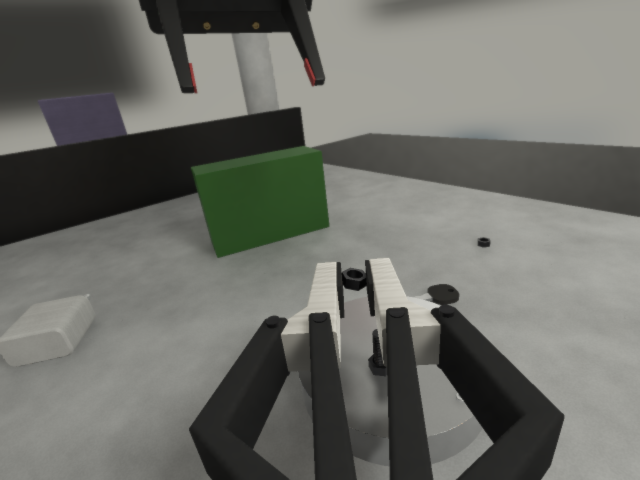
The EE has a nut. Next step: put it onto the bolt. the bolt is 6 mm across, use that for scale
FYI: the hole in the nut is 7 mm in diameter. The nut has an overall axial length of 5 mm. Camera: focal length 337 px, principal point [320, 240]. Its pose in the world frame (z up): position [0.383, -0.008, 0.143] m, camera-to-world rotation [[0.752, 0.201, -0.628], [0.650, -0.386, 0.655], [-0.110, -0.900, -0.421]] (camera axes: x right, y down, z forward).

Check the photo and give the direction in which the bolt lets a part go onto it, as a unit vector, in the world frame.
[0.00, 0.00, -1.00]
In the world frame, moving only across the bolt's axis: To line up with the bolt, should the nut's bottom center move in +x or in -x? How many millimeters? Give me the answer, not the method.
+x, 9.4 mm
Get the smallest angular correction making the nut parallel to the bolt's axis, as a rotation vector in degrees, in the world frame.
[6, -8, 0]
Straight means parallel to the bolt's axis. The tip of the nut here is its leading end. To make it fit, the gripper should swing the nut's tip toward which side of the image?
Right
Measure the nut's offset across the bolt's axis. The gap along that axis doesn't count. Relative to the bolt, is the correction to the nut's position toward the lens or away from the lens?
Toward the lens
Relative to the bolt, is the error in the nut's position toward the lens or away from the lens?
Away from the lens
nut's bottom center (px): [353, 284]
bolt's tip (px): [378, 332]
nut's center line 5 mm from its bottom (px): [354, 274]
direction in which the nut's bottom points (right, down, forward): [-0.06, 0.90, 0.43]
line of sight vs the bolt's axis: 49 degrees
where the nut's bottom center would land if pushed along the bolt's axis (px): [357, 329]
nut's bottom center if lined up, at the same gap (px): [376, 287]
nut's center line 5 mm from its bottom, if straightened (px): [352, 274]
